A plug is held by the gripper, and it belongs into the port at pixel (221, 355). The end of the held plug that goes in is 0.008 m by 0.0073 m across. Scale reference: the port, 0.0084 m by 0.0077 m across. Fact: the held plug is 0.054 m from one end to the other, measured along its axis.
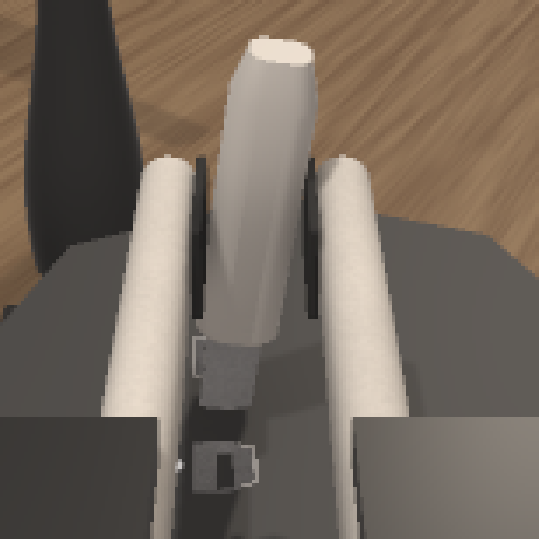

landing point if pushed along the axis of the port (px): (225, 401)
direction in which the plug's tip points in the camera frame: [-0.14, 0.91, 0.38]
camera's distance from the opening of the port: 18.8 cm
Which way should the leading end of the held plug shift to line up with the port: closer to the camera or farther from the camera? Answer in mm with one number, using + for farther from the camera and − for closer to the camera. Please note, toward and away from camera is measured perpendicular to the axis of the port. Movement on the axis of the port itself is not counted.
+10.3
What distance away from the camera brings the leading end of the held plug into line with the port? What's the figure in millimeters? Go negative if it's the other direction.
+10.3
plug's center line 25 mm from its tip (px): (249, 243)
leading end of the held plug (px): (225, 391)
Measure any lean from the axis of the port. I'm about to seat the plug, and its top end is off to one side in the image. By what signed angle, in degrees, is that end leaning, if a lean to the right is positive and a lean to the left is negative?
8°
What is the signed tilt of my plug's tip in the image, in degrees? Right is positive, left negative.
-8°
